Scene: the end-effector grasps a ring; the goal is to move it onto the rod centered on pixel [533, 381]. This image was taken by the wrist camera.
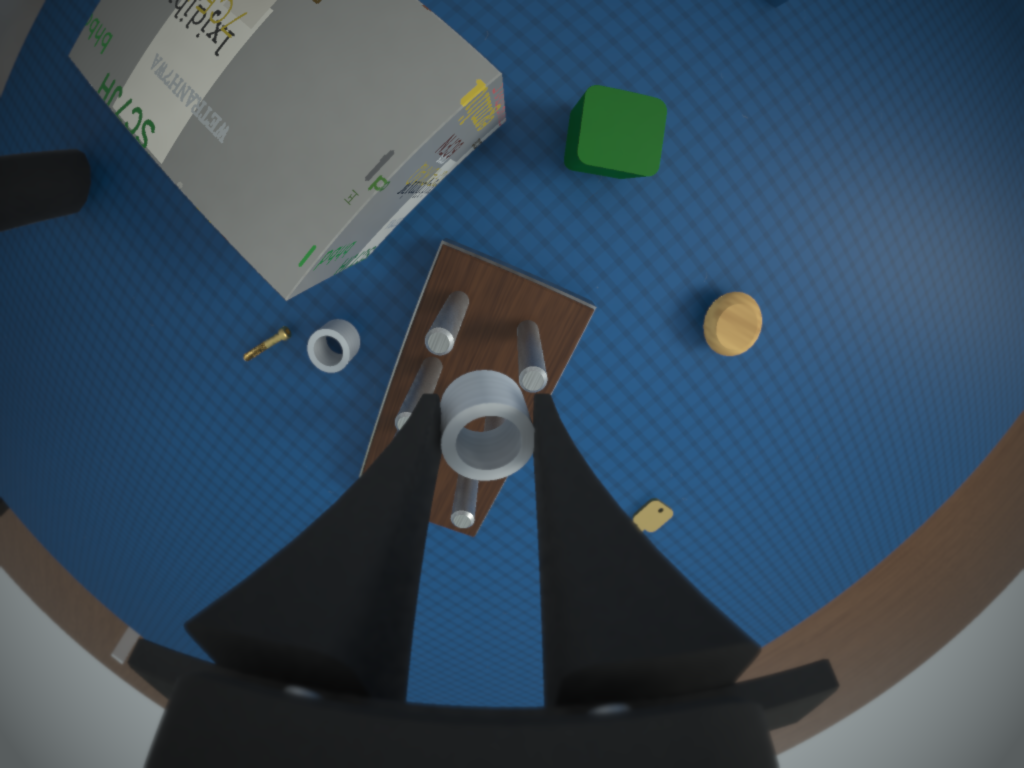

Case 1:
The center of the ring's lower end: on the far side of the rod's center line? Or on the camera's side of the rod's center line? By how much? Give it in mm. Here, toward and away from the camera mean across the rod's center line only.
Camera's side, 5.4 mm

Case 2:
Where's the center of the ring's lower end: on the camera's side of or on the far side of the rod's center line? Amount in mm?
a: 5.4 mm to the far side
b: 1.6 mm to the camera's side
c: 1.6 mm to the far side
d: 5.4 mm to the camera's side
d

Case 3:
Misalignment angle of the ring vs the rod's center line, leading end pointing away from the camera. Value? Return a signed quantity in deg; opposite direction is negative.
-4

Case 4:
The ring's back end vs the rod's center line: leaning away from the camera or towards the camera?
Away

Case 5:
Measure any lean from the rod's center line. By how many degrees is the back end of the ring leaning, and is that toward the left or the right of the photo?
9°, toward the right.
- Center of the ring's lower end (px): (482, 407)
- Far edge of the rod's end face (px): (532, 390)
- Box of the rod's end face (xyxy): [522, 371, 543, 390]
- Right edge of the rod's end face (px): (543, 381)
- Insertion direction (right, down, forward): [0.00, -0.41, 0.91]
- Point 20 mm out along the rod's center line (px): (536, 407)
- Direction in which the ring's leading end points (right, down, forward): [-0.15, -0.47, 0.87]
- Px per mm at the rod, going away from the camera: 2.6
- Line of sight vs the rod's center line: 24 degrees
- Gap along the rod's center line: 31.1 mm
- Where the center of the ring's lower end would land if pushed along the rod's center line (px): (487, 366)
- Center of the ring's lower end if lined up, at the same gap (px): (537, 424)
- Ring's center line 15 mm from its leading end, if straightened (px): (478, 434)
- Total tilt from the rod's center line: 10 degrees
